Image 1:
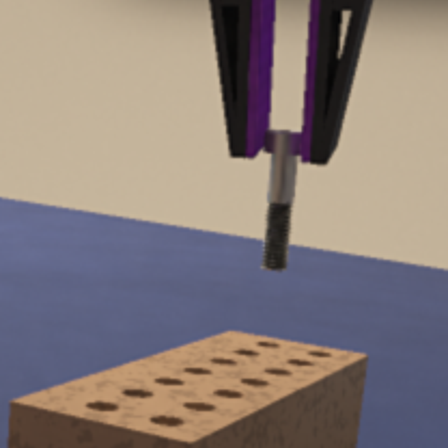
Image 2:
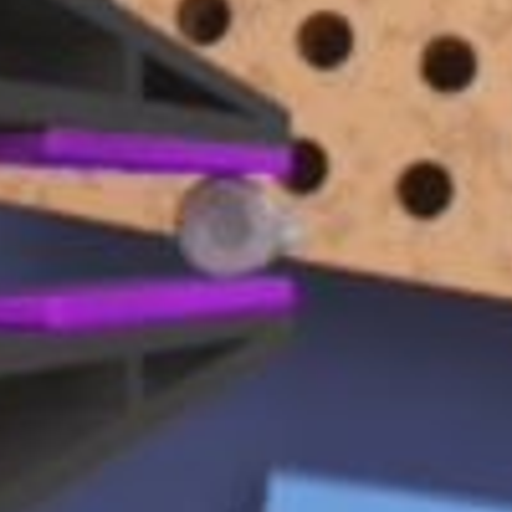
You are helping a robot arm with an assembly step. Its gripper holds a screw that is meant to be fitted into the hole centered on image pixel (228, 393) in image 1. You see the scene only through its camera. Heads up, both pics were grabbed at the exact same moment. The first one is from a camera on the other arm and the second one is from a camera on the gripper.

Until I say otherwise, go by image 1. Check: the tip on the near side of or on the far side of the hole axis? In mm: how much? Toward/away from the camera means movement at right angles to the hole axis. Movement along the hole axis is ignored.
Near side, 1 mm

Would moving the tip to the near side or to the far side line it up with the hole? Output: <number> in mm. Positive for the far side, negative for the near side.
1

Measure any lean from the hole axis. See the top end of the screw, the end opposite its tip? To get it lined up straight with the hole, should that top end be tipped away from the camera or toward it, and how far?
Away from the camera, 1.9 degrees.

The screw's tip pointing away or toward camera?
away
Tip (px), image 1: [273, 268]
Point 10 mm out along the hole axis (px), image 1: [234, 341]
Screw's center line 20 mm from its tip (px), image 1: [284, 156]
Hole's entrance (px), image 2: [300, 166]
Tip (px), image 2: [274, 227]
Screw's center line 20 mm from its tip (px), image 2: [234, 226]
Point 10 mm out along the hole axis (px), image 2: [289, 163]
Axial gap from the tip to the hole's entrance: 24 mm
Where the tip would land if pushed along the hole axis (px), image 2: [302, 227]
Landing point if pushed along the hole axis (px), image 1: [260, 398]

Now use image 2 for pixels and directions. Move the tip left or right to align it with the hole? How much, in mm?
0 mm
